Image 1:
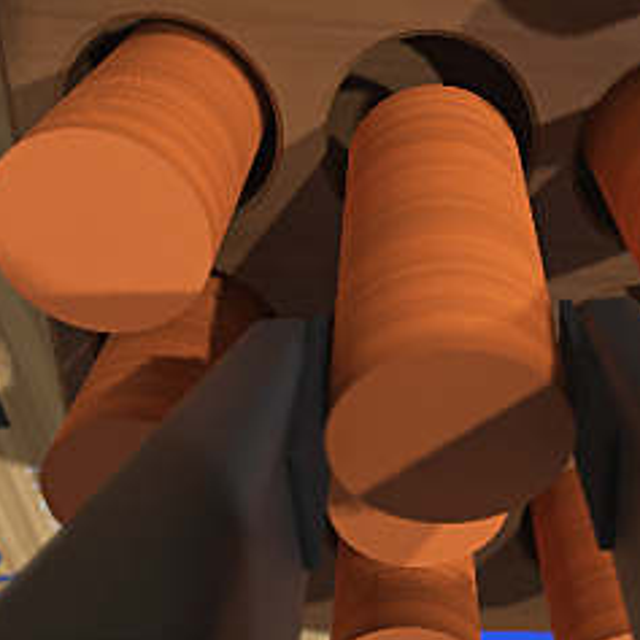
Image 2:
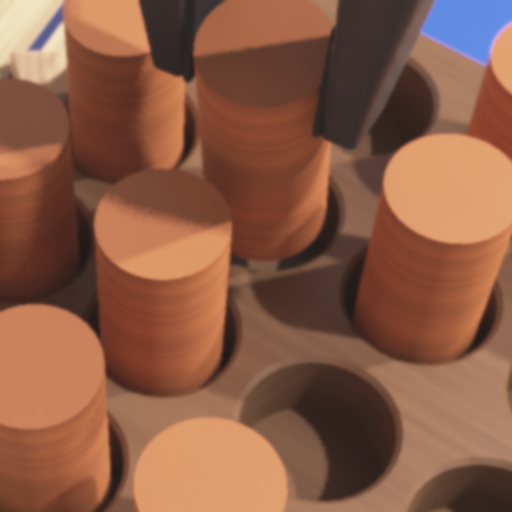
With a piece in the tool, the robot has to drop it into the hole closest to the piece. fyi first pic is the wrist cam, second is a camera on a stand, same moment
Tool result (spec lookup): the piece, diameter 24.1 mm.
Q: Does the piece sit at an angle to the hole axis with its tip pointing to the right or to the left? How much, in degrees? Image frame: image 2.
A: right, 3°

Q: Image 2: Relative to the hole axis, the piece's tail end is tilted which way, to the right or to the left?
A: left

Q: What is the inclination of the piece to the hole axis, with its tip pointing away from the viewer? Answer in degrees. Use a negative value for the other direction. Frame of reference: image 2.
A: 7

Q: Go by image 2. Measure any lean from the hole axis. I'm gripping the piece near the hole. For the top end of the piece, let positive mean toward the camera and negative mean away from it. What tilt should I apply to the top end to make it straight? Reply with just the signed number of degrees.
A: -7

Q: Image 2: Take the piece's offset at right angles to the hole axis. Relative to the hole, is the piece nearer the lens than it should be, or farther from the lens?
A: Nearer

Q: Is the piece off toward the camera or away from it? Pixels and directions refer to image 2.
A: toward

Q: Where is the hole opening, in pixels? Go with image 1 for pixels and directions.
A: [429, 144]

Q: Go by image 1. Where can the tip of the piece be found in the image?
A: [433, 166]

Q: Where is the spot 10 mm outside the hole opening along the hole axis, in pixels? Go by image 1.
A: [431, 169]

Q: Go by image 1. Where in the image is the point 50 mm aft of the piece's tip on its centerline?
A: [448, 414]

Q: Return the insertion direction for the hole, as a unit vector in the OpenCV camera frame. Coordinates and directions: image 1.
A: [-0.04, -0.54, 0.84]

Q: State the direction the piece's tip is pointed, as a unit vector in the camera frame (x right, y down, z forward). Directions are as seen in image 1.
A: [-0.04, -0.65, 0.76]

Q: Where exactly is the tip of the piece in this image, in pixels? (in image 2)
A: [265, 208]

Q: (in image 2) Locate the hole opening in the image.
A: [267, 208]

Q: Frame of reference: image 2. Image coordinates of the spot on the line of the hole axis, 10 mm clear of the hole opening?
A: [271, 178]

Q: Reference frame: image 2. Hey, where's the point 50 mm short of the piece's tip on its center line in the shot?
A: [265, 61]

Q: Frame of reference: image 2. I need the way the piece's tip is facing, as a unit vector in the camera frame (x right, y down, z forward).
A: [0.14, 0.39, 0.91]

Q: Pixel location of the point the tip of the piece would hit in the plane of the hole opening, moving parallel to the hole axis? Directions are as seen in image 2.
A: [264, 217]

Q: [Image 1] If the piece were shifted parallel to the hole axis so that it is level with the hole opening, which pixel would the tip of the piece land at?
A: [433, 159]

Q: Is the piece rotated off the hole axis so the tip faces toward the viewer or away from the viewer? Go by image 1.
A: toward

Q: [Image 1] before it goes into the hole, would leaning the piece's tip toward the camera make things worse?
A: yes

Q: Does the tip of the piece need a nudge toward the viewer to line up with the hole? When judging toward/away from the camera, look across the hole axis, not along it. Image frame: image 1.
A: yes

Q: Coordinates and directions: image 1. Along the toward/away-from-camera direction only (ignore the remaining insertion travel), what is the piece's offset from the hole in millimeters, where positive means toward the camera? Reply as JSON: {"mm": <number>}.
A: {"mm": -2.3}
